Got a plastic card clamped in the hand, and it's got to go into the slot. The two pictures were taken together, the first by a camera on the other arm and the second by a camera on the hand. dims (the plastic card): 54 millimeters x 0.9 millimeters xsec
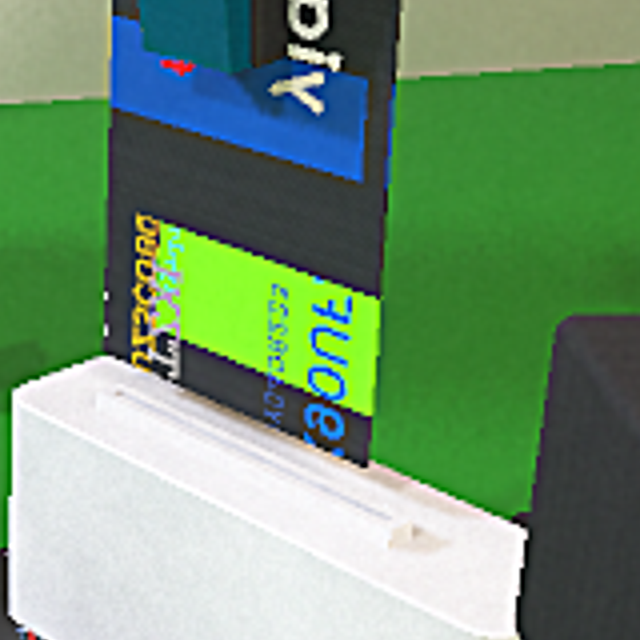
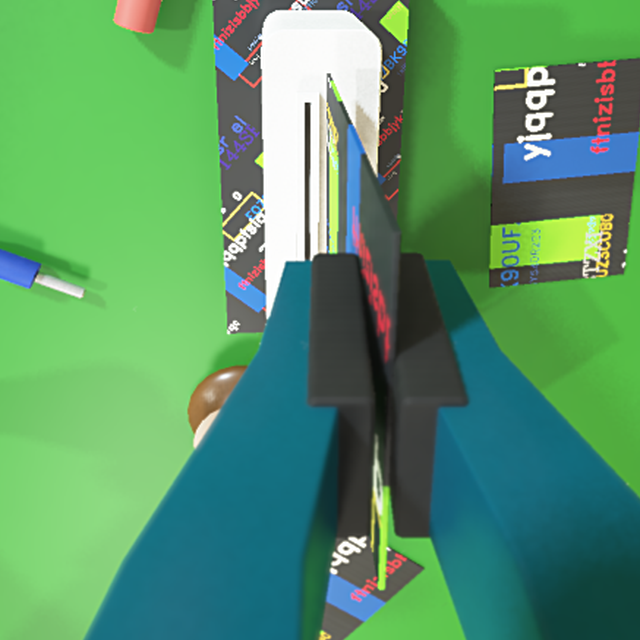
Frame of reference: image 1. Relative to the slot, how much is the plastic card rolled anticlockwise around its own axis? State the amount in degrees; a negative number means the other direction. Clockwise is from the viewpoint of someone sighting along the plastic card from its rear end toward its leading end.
1
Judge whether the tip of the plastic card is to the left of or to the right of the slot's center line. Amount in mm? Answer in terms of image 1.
2.9 mm left
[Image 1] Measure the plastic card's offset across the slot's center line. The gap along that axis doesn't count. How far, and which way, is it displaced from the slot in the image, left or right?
2.9 mm left
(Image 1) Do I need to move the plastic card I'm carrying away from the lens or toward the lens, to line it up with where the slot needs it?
I need to move it toward the lens.
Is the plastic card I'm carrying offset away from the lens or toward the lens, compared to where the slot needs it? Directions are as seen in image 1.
It's offset away from the lens.
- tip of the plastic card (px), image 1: [226, 406]
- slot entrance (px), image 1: [243, 450]
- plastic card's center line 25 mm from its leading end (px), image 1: [233, 258]
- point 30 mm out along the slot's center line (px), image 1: [253, 268]
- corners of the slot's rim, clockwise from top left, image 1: [116, 393], [123, 391], [389, 516], [382, 519]
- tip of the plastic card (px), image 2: [328, 180]
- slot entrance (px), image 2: [307, 205]
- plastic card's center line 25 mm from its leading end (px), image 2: [338, 223]
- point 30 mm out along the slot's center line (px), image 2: [315, 261]
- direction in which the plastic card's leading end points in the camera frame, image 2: [-0.08, -0.34, 0.94]
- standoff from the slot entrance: 3.0 mm
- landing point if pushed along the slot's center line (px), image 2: [327, 176]
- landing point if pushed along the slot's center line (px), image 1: [226, 424]
